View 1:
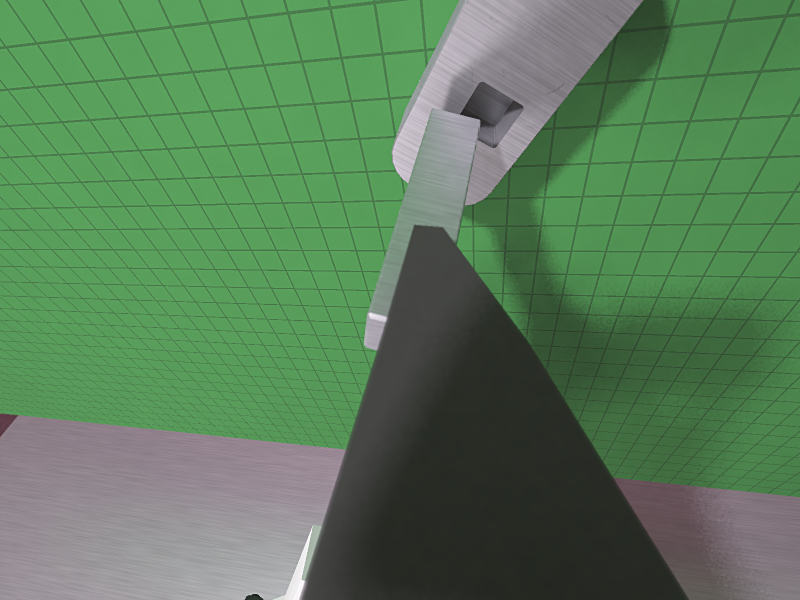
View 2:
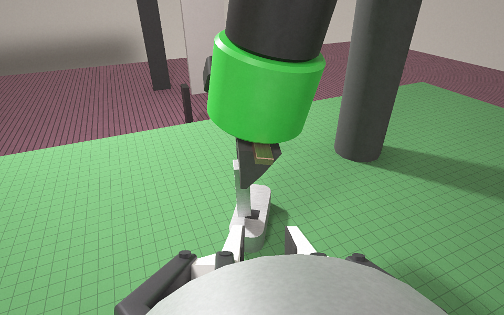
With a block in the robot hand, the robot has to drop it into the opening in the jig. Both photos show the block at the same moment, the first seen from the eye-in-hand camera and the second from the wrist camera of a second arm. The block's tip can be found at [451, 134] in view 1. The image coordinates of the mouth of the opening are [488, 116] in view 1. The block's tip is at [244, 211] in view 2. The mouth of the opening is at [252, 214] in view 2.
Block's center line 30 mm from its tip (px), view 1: [433, 204]
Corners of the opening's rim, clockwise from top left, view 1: [480, 80], [525, 107], [494, 149], [452, 125]
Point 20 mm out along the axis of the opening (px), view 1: [486, 150]
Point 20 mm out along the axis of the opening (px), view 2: [252, 200]
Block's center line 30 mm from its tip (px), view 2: [242, 193]
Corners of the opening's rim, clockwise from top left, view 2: [247, 208], [260, 210], [258, 219], [244, 218]
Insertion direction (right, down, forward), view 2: [0.00, 0.85, 0.53]
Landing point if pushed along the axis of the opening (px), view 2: [244, 217]
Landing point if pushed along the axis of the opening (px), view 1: [453, 121]

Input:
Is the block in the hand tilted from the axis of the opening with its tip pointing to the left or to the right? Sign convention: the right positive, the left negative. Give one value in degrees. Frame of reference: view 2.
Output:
1.4

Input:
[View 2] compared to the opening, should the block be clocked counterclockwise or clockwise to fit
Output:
clockwise

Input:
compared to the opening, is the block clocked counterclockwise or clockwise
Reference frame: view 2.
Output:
counterclockwise

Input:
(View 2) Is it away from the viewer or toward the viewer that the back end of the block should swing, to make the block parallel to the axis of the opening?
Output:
Away

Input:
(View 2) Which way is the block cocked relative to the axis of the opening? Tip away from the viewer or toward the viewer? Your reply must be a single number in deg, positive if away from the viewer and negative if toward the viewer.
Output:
7.9

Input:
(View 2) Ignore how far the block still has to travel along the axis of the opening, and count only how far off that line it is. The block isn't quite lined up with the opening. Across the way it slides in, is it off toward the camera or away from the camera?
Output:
toward

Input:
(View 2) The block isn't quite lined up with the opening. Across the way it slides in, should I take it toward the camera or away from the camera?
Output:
away

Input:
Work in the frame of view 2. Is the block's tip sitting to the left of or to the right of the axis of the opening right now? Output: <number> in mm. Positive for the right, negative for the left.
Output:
-9.3

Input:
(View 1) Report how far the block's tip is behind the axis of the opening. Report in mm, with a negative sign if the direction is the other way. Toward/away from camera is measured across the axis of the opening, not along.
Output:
2.3

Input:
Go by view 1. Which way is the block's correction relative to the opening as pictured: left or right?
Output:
Right

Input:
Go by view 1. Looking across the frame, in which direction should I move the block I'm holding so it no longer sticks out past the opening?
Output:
To the right.

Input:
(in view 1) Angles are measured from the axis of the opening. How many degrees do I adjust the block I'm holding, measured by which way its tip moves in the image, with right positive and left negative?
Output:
-3.3°

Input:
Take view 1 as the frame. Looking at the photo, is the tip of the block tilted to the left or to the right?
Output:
To the right.
